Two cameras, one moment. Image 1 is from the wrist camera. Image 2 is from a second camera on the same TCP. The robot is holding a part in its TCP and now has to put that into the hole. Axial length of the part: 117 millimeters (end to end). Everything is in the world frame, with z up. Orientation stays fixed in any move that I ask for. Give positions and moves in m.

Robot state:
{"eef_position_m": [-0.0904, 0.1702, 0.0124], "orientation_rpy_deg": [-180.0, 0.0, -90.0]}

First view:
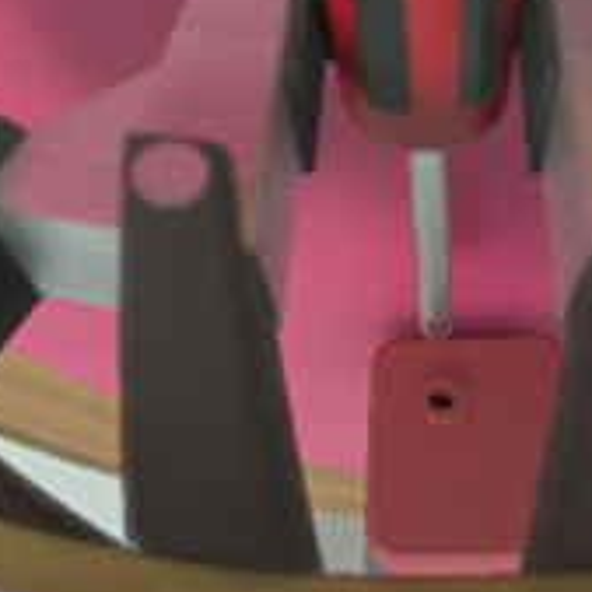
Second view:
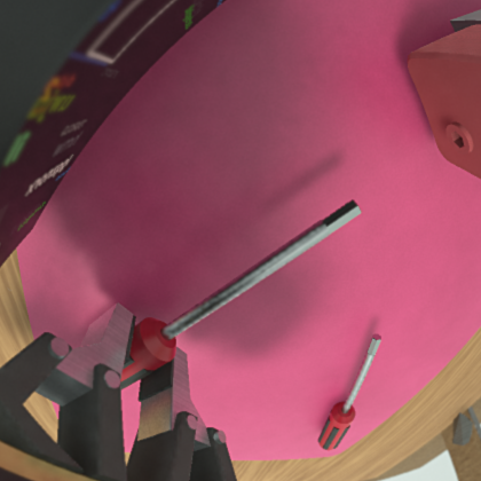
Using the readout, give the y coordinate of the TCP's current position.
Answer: 0.1702
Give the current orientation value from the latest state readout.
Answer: [-180.0, 0.0, -90.0]
